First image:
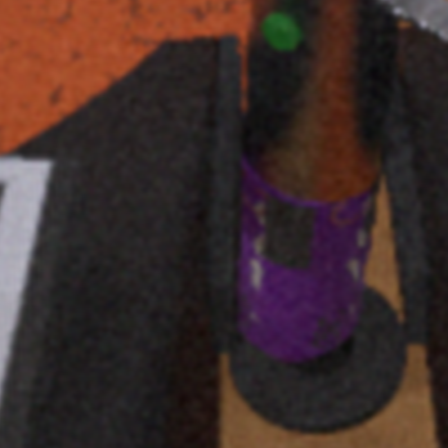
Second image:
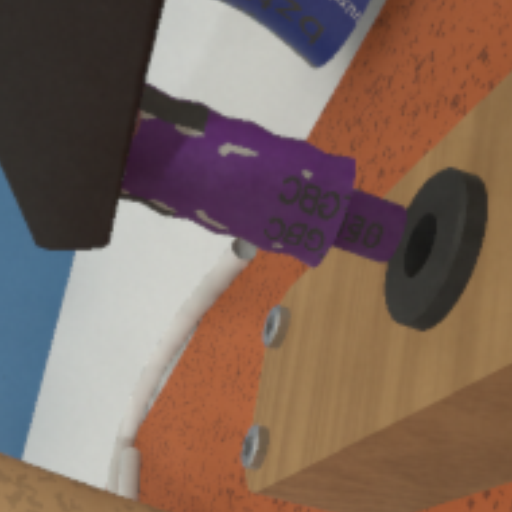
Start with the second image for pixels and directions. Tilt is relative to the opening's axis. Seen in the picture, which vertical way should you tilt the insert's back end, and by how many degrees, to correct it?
Down, 2°
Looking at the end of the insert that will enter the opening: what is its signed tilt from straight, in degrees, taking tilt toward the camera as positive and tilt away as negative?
5°
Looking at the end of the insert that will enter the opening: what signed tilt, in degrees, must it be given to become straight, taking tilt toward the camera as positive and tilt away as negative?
-5°
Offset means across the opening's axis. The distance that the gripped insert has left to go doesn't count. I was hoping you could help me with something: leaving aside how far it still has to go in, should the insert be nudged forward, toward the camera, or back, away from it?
back
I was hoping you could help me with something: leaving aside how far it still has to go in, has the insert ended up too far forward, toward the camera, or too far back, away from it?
forward
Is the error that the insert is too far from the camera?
No
